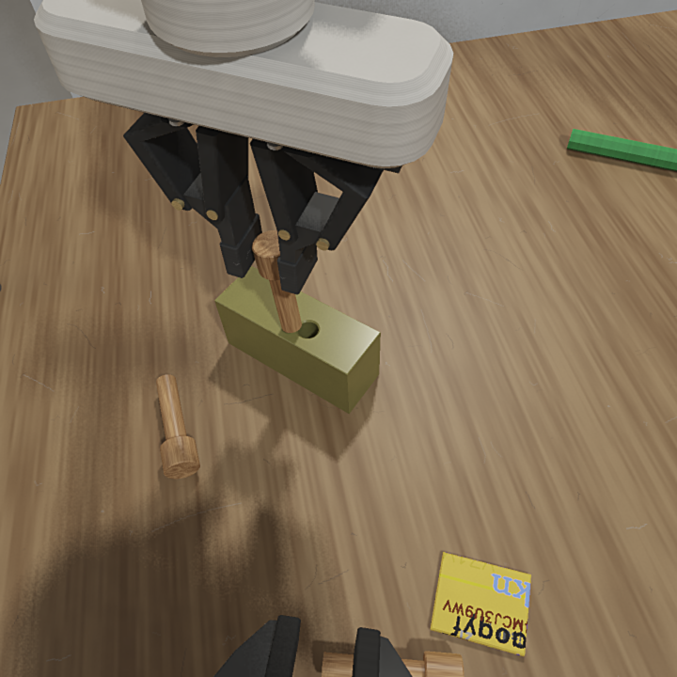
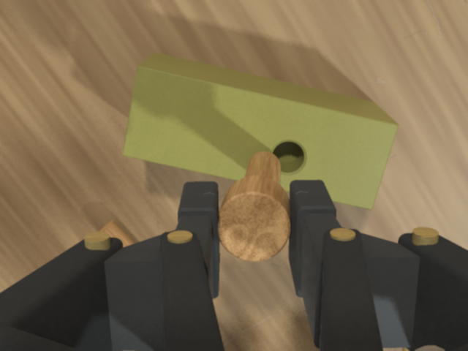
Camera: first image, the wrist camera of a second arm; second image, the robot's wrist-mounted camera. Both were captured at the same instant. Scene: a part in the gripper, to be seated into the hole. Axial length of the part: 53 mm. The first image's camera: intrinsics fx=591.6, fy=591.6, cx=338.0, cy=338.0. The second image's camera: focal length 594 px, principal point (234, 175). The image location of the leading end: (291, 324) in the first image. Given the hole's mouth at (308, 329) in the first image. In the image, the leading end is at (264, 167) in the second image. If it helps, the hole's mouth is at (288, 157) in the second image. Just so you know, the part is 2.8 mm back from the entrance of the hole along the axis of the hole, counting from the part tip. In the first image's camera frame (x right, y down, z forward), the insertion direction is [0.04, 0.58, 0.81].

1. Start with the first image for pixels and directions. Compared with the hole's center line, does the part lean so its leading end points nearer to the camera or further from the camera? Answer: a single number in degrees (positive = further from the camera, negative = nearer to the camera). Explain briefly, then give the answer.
If it were straight, the part would be seen about 38° from end-on
It's seen about 41° from end-on
Its back end leans 41 - 38 = 3° further from the camera, so its leading end points nearer to the camera
Answer: -3

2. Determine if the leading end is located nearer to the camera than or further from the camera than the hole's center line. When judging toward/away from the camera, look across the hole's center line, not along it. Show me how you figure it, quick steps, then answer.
The first image: leading end at (291, 324), hole at (308, 329)
The second image: leading end at (264, 167), hole at (288, 157)
Let g be the gap along the axis, d the offset away from the first image's camera, and s the offset to the right in the first image
s ≈ -7.6 mm
In the first image it looks 3.1 mm out along the axis: 0.6 g + 0.8 d + 0.02 s = 3.1
In the second image it looks 1.1 mm out along the axis: 0.28 g - 0.92 d - 0.28 s = 1.1
Solving: g = 2.8 mm, d = 2.0 mm
Answer: Further

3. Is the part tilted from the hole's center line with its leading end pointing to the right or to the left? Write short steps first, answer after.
Leading end at (291, 324)
50 mm back along its center line: (272, 248)
If it were straight, that would be at (279, 252)
The difference has a component of 5.8 px to the left
At about 2.39 px/mm, that's 5.8 / 2.39 = 2.4 mm
Its back end leans asin(2.4 / 50) = 3° that way, so its leading end points to the right
Answer: Right
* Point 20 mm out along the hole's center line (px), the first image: (304, 303)
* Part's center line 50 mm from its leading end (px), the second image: (253, 223)
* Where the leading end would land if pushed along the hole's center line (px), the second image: (264, 164)
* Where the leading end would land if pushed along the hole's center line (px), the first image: (292, 328)

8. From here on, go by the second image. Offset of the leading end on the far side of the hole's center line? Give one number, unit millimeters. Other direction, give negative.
0.9
